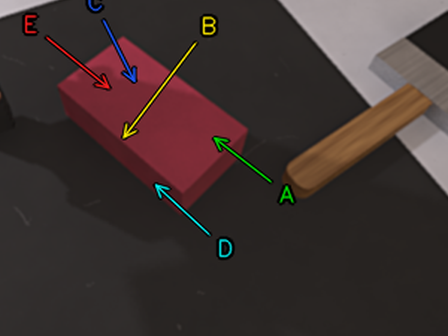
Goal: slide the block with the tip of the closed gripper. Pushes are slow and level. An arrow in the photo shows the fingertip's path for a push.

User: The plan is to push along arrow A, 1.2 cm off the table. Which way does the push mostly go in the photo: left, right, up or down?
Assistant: left

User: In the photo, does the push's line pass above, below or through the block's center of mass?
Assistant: Above it

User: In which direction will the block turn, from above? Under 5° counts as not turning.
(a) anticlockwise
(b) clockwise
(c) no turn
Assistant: a
